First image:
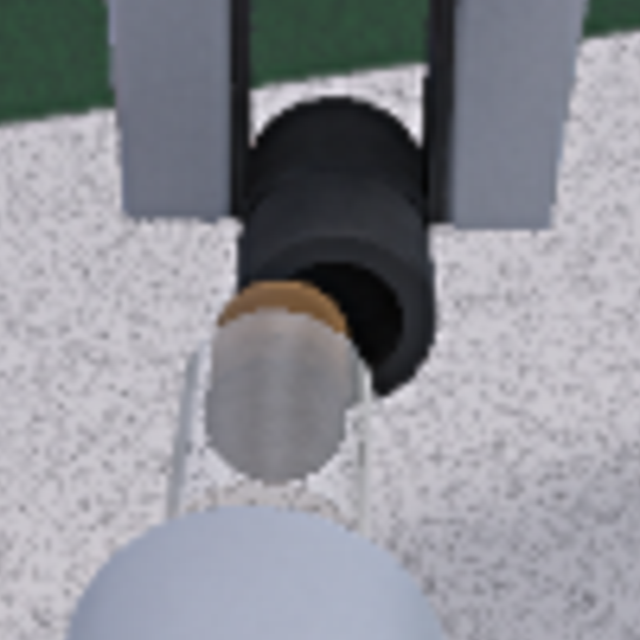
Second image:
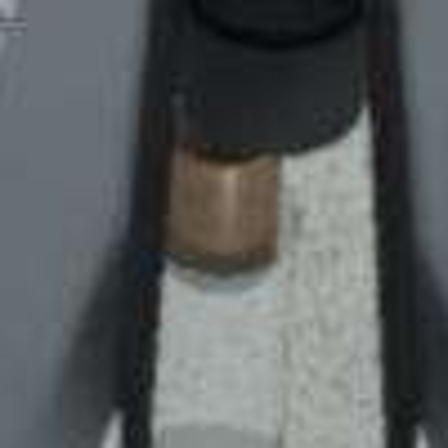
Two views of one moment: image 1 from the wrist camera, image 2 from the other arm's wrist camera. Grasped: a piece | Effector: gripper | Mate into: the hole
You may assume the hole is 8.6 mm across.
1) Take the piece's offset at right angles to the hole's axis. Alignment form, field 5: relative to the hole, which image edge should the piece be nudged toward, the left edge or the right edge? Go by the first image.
Right edge
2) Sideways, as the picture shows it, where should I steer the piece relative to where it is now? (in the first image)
Further right
